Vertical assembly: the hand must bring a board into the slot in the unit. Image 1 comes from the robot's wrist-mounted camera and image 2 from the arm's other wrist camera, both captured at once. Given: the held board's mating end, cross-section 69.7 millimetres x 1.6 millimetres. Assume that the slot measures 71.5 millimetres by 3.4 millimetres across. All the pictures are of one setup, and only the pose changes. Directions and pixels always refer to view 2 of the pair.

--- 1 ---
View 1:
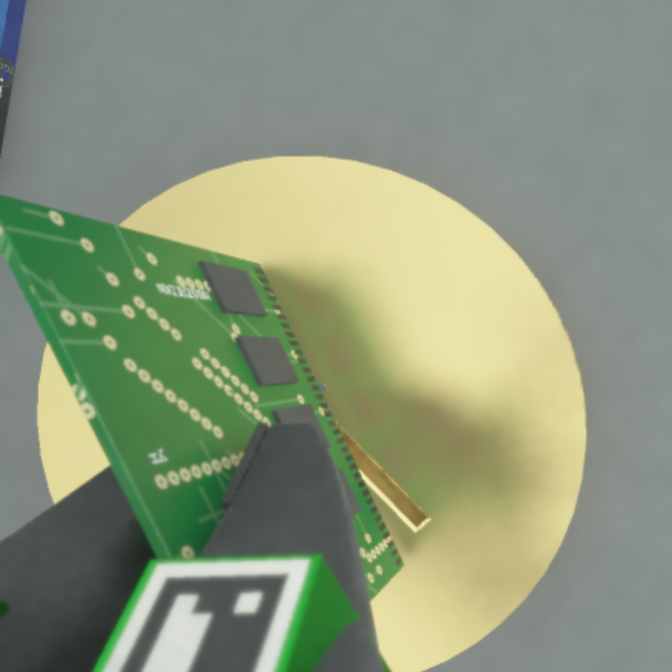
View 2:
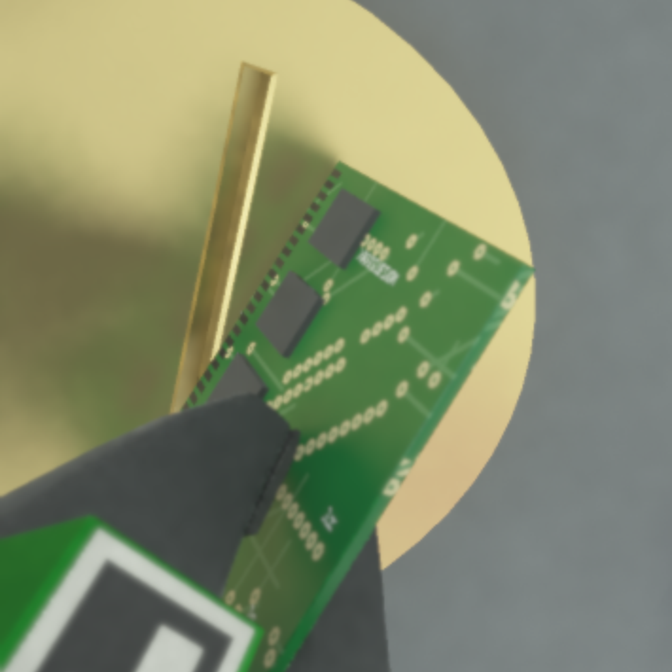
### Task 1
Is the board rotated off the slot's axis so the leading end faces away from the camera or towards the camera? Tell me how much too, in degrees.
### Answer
1° away
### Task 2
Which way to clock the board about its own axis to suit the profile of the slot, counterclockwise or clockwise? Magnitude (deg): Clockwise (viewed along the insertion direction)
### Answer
18° counterclockwise
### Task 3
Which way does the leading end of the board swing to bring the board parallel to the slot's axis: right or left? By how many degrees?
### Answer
2° right
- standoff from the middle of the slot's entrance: 1.5 mm

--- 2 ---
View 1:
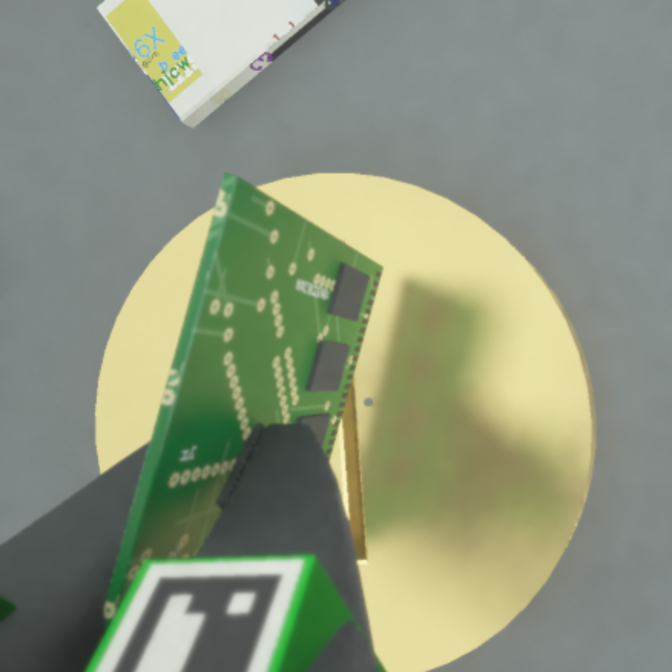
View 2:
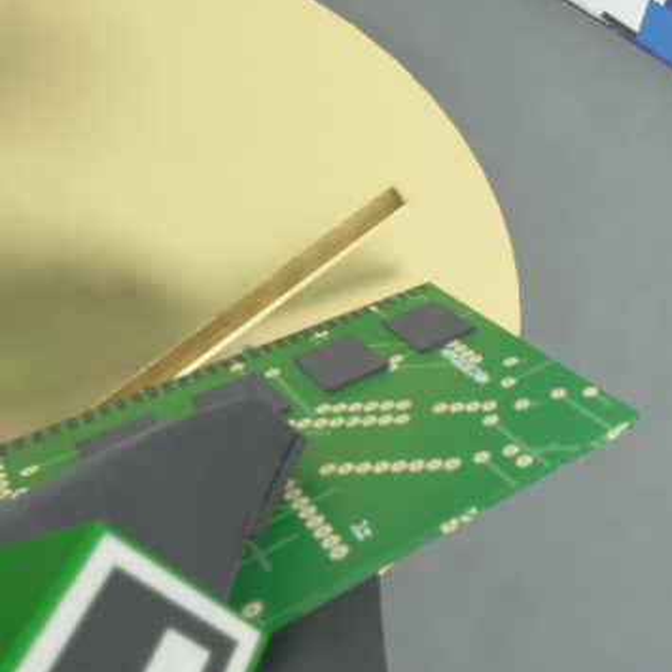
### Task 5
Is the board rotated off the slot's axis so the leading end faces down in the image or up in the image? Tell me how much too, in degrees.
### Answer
6° up
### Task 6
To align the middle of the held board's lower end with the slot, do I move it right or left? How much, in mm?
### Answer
3.0 mm right
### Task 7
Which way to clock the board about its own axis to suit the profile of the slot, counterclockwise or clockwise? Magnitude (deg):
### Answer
19° counterclockwise
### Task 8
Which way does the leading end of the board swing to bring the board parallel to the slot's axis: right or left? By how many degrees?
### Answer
5° right
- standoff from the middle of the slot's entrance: 8.7 mm

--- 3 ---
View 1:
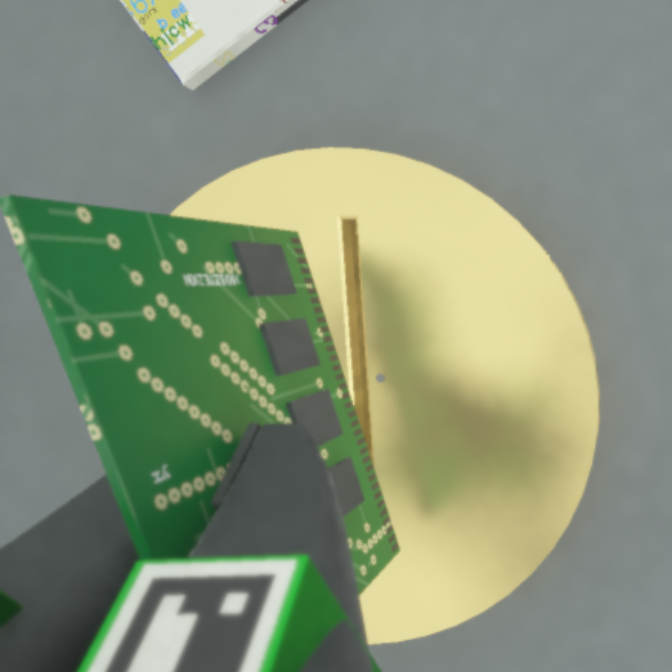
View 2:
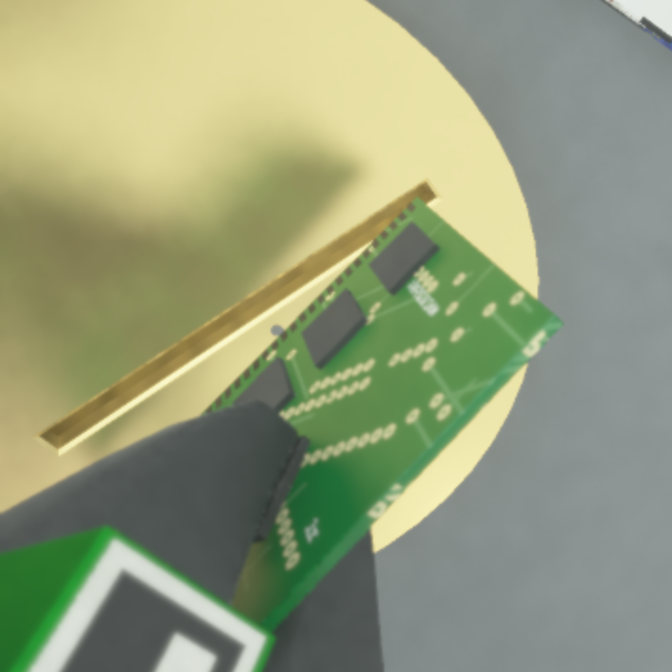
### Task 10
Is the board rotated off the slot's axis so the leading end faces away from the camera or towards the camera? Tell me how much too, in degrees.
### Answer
2° away
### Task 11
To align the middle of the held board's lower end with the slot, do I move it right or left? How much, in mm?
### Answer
2.5 mm right
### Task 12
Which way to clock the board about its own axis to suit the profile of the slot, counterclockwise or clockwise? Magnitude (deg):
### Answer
12° clockwise
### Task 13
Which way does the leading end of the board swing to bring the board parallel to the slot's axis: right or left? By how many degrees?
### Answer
4° left
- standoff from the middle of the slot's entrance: 12.8 mm
